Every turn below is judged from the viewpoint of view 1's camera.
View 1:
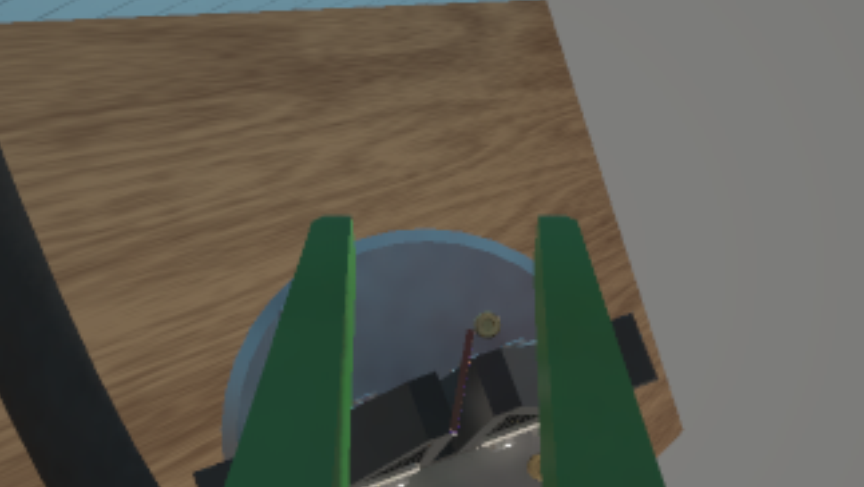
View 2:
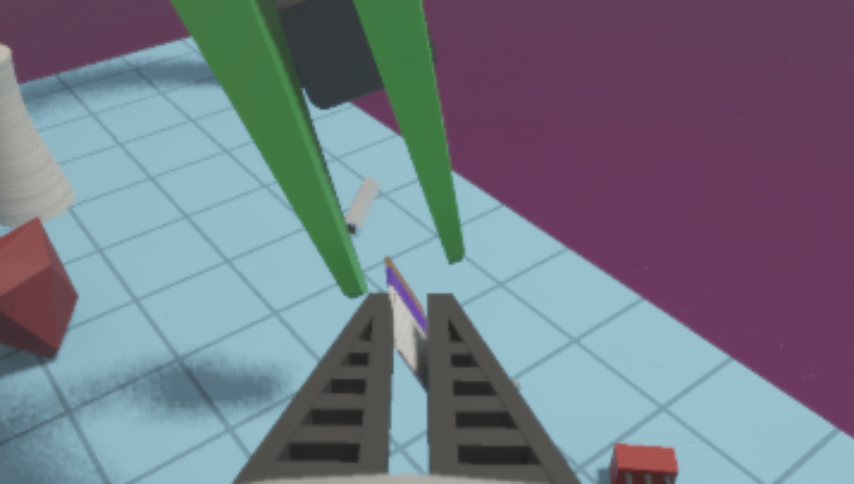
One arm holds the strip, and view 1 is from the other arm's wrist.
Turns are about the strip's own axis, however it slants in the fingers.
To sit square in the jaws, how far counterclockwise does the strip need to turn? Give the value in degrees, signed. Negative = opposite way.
30
